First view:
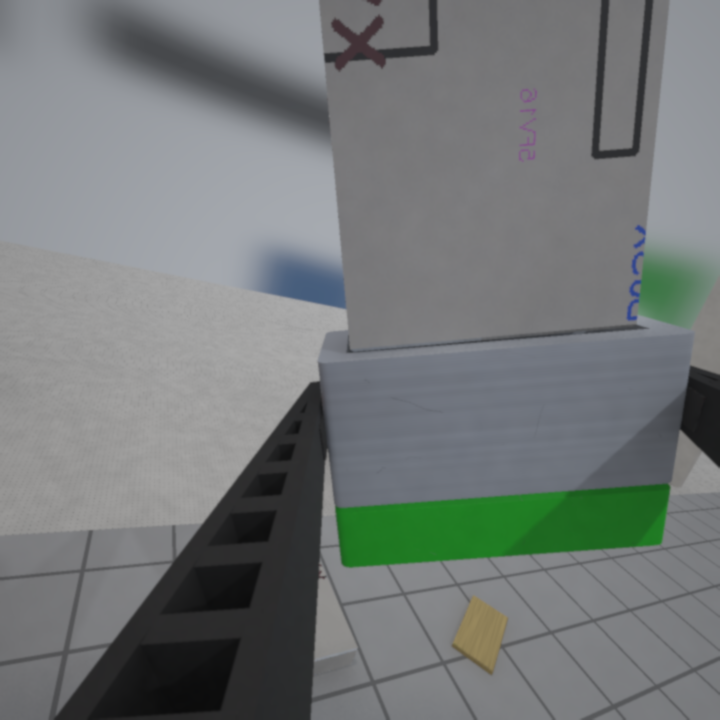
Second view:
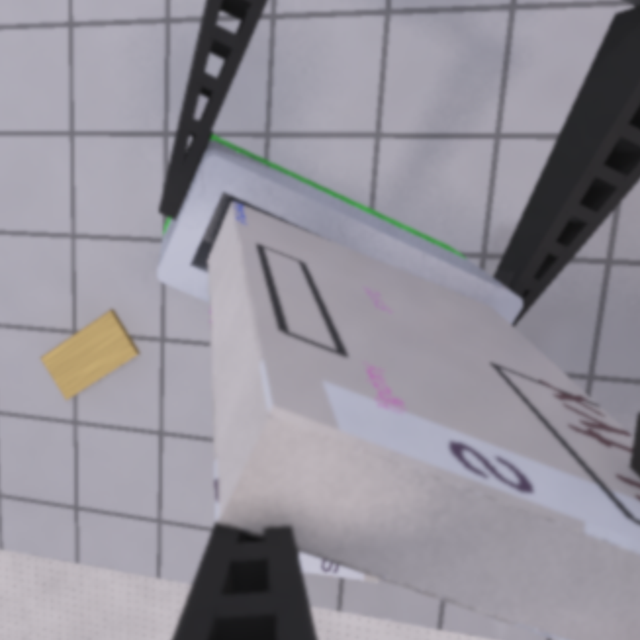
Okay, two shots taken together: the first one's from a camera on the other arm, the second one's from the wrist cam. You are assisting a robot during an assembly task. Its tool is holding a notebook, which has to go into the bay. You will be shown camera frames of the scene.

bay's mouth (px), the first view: x=485, y=332
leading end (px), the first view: x=483, y=333
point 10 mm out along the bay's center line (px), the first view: x=485, y=293
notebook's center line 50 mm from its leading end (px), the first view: x=484, y=109
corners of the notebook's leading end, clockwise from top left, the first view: x=350, y=339, x=598, y=317, x=632, y=326, x=351, y=351
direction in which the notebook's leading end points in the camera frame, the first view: [0.08, 0.96, 0.27]
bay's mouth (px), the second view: x=341, y=289
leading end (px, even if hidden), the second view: x=350, y=283
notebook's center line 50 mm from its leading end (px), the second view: x=396, y=358
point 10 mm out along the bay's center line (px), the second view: x=348, y=301
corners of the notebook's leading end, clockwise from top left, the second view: x=232, y=204, x=487, y=308, x=459, y=356, x=210, y=257
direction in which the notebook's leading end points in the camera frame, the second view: [0.01, -0.41, 0.91]
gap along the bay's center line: 0.3 mm
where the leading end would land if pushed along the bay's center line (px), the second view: x=350, y=282
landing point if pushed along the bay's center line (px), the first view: x=483, y=334

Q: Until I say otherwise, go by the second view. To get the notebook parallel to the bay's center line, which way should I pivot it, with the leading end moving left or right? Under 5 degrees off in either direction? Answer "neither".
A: neither

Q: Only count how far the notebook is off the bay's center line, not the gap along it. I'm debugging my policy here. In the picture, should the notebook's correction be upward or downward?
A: Downward

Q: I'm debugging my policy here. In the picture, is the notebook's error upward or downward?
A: Upward

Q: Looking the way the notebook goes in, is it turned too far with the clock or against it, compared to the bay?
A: Against it

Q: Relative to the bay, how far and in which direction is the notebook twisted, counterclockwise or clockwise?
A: It's twisted 2.3° counterclockwise.

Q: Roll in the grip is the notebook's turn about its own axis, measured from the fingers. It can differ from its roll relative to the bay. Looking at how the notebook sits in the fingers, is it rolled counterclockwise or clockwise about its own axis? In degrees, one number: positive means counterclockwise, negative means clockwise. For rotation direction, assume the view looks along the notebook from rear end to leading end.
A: -26.8

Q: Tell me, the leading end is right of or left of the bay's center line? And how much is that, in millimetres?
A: right, 2.0 mm

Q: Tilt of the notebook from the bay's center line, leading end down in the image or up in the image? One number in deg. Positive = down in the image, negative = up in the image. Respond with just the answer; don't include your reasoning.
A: -1.0

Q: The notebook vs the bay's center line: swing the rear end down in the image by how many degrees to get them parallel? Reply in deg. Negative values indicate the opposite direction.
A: -1.0
